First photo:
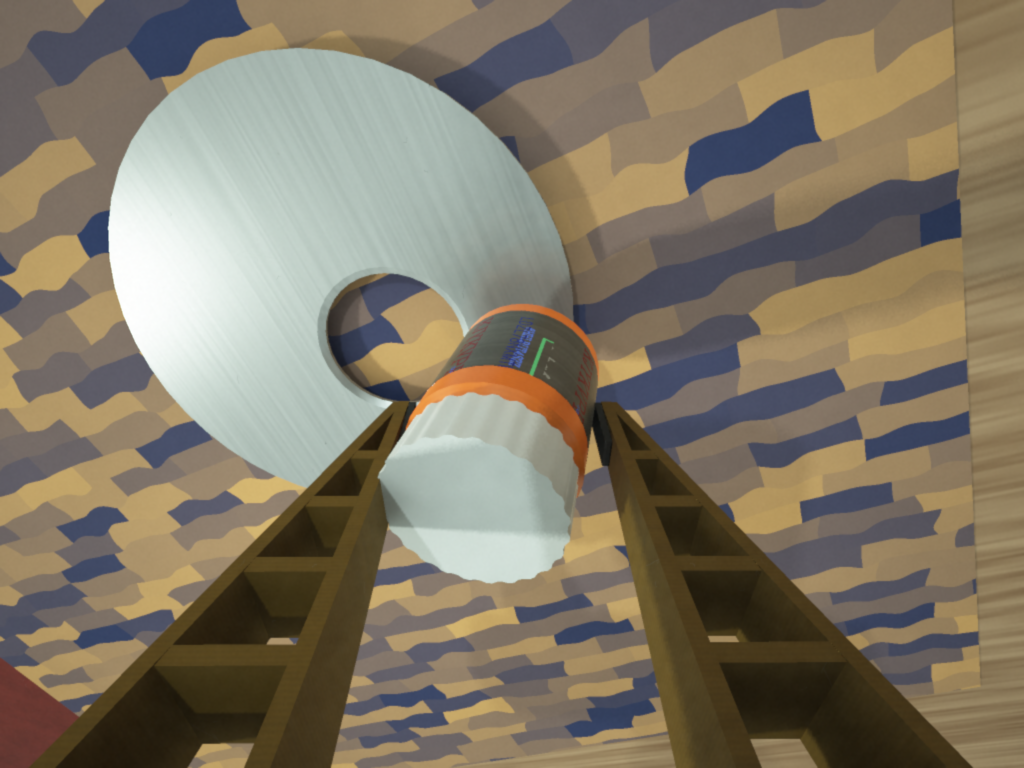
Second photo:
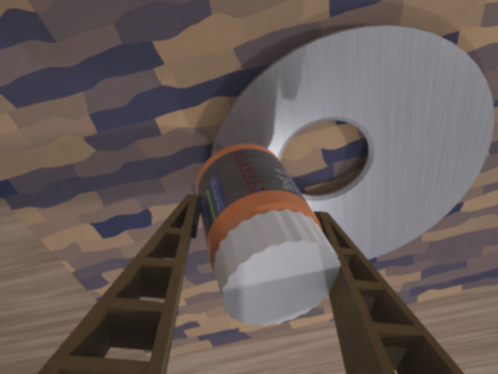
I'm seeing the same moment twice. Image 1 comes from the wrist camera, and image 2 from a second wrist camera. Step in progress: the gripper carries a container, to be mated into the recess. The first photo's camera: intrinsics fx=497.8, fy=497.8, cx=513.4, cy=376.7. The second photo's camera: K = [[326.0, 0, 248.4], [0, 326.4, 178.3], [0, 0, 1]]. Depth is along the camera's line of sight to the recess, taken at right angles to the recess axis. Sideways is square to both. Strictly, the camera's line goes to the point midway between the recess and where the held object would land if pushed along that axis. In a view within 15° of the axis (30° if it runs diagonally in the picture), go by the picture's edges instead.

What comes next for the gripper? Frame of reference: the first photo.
Swing the container's back end 6° to the right and 7° toward the viewer, pivoting on its leading end. Shift the container 35.7 mm to the left and 17.6 mm away from the viewer. Then slide it straight in.
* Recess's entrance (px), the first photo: [394, 343]
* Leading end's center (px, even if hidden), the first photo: [529, 365]
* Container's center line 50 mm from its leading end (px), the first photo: [472, 509]
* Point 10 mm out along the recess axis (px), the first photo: [383, 358]
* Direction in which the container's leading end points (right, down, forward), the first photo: [0.22, -0.50, 0.84]
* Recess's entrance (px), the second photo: [325, 162]
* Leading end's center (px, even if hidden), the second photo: [240, 181]
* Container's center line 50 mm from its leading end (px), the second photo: [281, 282]
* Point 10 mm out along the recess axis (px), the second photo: [331, 175]
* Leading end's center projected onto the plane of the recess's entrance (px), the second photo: [237, 158]
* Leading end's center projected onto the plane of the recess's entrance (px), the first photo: [531, 340]
